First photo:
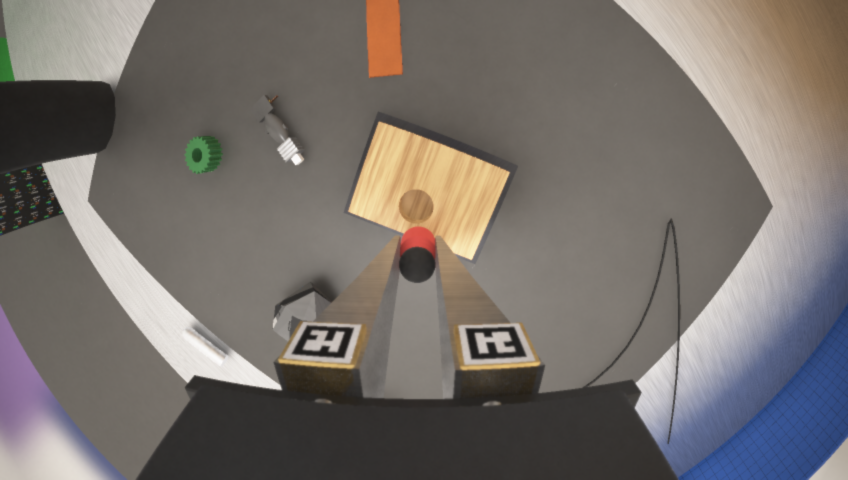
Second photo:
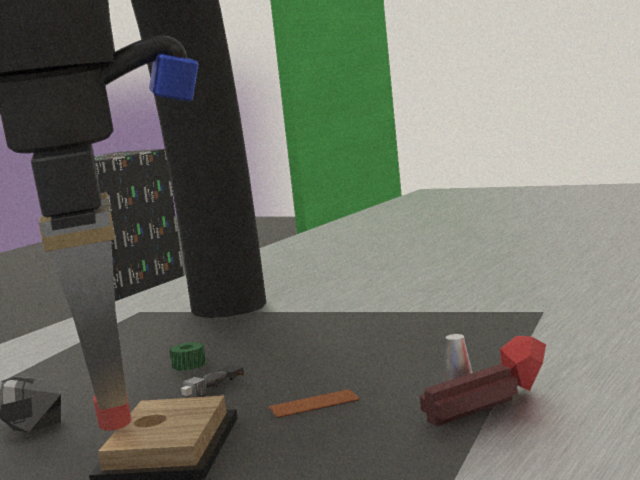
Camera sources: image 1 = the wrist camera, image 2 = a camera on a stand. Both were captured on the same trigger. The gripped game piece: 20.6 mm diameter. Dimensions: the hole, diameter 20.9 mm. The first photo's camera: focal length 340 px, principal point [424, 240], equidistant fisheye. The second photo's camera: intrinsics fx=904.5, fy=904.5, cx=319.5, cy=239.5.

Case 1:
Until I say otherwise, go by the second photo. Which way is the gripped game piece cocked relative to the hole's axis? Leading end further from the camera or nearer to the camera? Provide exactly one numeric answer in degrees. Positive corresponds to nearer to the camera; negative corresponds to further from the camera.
-5
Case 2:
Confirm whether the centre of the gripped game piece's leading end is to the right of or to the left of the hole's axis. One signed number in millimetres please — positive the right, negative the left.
-21.3
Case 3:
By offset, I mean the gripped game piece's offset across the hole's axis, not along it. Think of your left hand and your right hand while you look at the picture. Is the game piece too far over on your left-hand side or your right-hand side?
It's too far over on the left-hand side.
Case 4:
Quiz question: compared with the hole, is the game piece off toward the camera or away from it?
Toward it
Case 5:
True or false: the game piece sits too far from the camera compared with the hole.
False
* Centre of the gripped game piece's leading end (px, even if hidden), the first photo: [418, 242]
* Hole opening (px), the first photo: [416, 206]
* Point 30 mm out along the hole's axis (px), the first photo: [409, 217]
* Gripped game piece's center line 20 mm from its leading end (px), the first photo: [417, 254]
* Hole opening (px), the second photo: [150, 420]
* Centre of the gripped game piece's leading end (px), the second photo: [115, 423]
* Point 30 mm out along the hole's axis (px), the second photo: [143, 376]
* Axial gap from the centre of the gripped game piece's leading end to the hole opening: 3.4 mm
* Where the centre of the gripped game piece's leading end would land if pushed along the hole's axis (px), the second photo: [116, 428]
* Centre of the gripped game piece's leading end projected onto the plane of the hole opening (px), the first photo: [418, 241]
